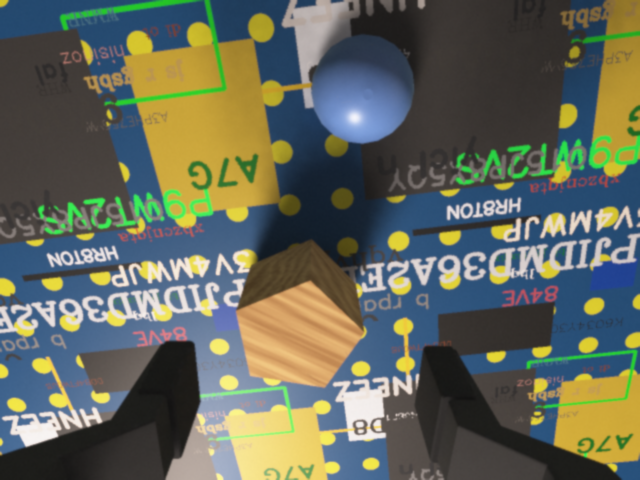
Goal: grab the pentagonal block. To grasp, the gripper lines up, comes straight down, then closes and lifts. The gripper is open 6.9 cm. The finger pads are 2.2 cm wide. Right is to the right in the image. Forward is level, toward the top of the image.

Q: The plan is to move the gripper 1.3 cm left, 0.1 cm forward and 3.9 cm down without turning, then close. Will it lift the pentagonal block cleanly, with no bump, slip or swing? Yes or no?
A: Yes

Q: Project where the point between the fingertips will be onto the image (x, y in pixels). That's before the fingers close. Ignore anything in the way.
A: (278, 305)

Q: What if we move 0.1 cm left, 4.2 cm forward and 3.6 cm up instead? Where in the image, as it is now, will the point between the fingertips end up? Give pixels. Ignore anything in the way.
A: (296, 330)

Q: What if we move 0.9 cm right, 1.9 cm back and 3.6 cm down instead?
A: (333, 352)
